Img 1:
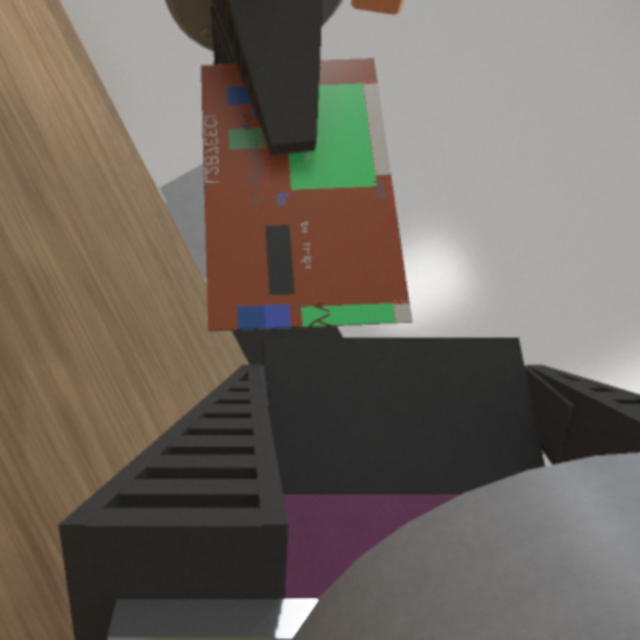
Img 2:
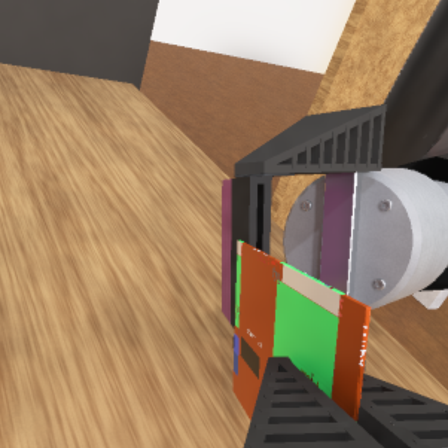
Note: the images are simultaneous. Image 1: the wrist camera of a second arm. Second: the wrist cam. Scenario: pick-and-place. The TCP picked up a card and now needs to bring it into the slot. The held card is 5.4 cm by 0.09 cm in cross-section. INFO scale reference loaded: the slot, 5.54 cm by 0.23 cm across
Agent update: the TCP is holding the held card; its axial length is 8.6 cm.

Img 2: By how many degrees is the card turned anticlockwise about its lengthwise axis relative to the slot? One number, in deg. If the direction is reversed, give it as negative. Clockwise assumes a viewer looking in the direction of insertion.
-1
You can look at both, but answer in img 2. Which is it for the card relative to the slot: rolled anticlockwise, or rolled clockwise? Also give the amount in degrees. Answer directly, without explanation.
1° clockwise
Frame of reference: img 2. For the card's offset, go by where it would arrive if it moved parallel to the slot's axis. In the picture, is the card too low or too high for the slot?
It's too low in the picture.
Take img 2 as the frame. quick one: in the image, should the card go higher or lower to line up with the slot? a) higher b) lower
a
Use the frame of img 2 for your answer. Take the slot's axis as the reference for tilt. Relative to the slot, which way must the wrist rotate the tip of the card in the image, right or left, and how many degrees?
Right, 4 degrees
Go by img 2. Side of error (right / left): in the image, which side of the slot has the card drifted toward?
Left
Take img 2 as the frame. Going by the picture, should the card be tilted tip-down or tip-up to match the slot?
tip-down
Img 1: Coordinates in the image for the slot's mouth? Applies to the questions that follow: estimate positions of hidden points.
(387, 341)
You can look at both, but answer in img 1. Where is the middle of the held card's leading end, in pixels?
(310, 327)
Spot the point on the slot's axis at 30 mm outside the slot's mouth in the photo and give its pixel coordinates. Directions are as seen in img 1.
(375, 233)
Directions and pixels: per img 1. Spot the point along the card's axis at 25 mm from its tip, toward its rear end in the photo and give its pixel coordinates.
(302, 240)
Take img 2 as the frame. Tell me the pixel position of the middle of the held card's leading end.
(236, 318)
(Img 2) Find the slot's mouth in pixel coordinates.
(259, 265)
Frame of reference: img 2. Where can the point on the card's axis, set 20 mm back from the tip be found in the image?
(252, 336)
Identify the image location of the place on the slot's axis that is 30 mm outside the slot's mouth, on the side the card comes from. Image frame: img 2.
(282, 280)
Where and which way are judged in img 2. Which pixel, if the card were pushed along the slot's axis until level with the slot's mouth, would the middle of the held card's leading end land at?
(232, 313)
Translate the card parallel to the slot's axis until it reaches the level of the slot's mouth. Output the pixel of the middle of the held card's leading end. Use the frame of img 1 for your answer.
(311, 353)
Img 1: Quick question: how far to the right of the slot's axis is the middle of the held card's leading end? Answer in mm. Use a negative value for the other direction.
-18.6
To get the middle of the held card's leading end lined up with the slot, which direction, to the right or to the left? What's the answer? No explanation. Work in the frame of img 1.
Right
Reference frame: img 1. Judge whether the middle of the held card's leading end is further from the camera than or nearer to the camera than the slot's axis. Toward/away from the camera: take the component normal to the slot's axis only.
Further
